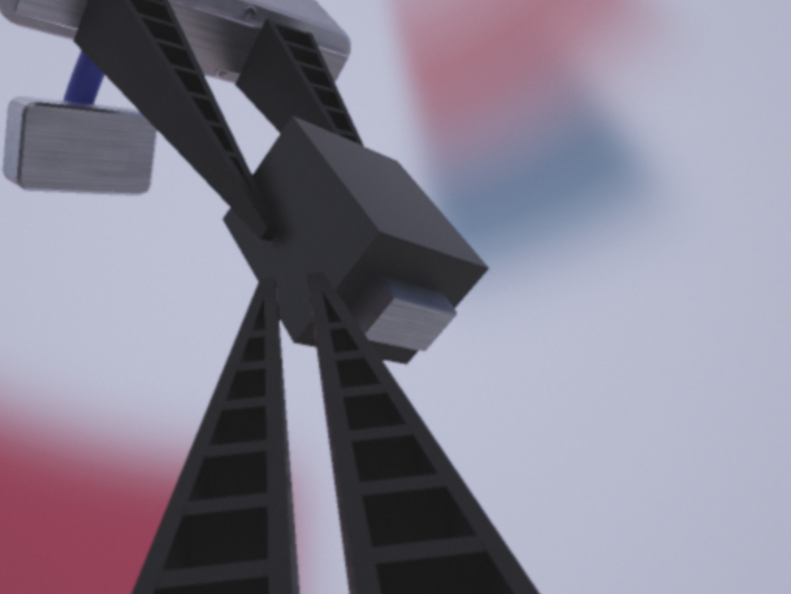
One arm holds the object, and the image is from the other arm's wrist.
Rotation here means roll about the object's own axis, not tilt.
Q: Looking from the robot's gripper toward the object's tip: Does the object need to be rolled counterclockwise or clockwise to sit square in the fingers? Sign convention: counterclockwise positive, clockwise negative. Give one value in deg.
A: -8
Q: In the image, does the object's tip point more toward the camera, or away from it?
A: Toward
